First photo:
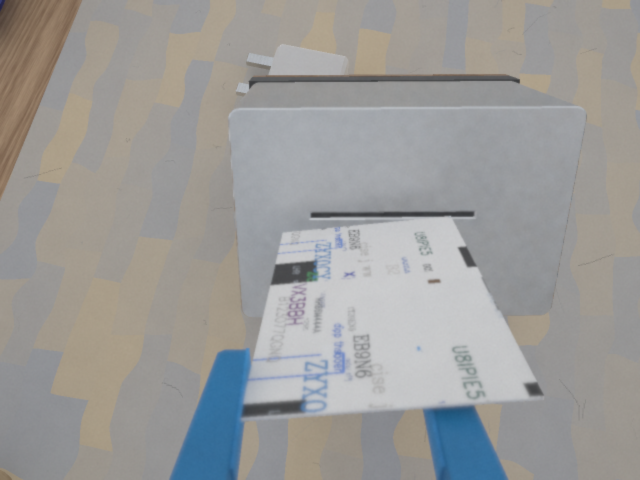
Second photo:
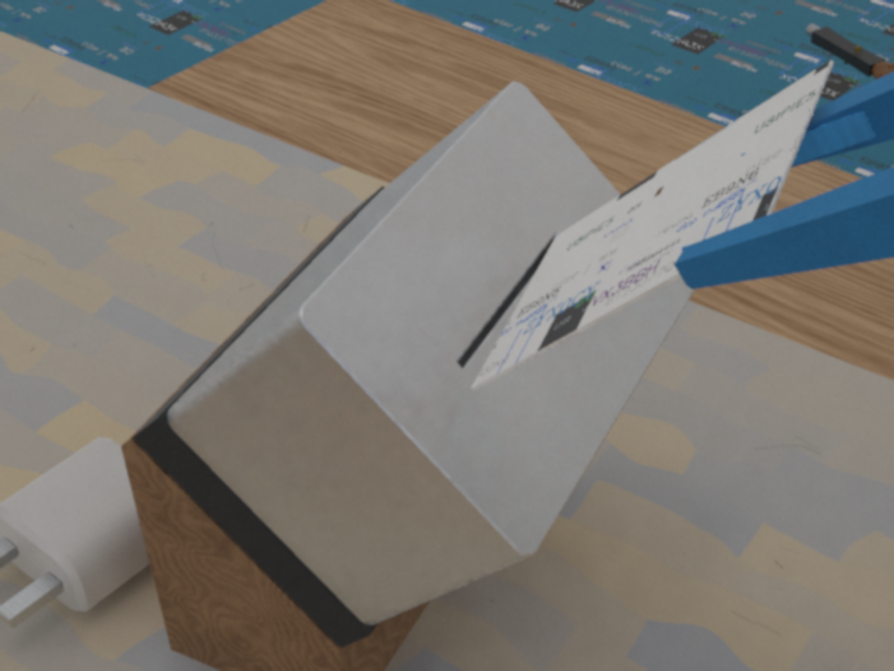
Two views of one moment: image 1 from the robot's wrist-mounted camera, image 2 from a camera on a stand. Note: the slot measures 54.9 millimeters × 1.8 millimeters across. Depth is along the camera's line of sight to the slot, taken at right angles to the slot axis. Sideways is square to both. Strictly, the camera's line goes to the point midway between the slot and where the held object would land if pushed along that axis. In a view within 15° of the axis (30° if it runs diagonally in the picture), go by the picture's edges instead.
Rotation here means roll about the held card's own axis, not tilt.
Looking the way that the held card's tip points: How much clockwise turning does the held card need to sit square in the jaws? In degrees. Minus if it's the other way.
6.5
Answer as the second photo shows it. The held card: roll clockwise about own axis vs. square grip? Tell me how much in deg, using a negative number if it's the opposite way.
-6.5
